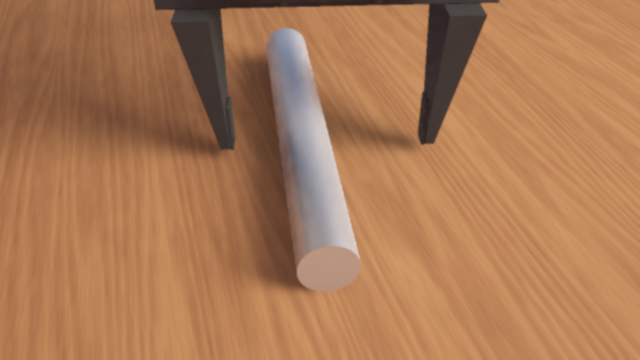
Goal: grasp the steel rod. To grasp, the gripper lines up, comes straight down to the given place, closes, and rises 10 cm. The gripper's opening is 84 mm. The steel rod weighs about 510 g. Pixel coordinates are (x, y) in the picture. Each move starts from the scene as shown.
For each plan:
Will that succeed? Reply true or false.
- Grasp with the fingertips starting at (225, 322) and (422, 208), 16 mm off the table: false
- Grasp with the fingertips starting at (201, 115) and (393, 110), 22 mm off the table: false
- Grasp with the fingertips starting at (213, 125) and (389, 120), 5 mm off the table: true
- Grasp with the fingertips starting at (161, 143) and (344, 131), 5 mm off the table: true
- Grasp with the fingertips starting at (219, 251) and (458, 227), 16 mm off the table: false
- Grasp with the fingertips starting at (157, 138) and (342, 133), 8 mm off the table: true
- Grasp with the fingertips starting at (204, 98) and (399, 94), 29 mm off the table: false
